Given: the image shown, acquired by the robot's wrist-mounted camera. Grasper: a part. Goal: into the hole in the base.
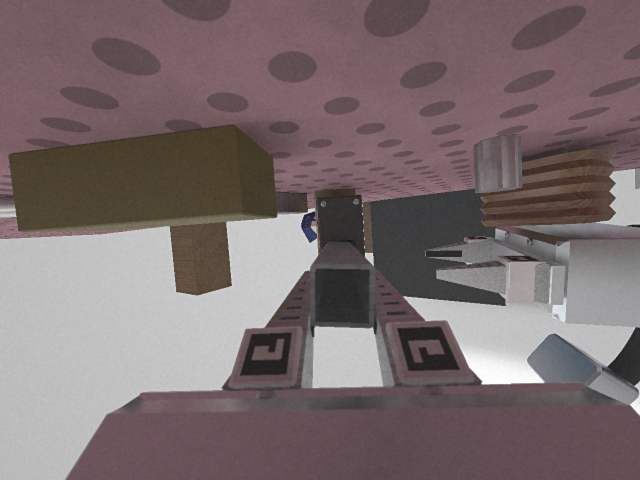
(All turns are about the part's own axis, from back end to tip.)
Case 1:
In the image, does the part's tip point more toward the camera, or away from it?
away
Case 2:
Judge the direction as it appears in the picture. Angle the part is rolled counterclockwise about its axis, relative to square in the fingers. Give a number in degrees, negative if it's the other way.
-4.3
